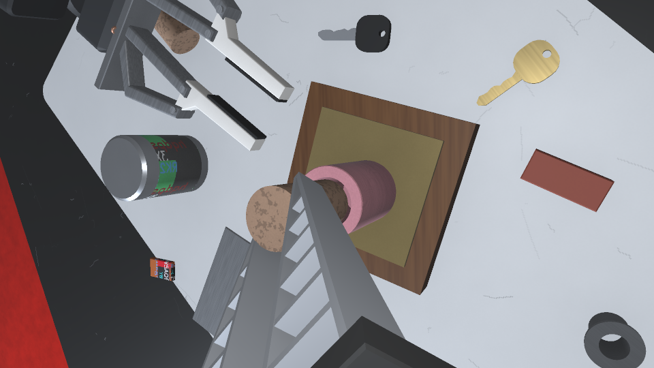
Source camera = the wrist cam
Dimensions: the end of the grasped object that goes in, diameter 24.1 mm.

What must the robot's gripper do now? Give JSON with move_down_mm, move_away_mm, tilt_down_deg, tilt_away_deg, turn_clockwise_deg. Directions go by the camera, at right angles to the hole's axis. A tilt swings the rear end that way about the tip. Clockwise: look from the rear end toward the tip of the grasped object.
{"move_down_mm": 0.0, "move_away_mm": 0.0, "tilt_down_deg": 0, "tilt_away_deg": 0, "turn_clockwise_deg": 0}
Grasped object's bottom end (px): (326, 202)
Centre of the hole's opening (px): (327, 202)
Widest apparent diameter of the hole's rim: 51 px
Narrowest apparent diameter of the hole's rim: 45 px
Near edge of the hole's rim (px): (349, 195)
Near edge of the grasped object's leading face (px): (346, 196)
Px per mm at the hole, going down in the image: 2.1
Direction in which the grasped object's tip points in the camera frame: [0.45, -0.10, 0.89]
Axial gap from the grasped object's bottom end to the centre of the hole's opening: 1.3 mm
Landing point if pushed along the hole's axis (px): (327, 202)
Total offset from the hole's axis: 0.0 mm
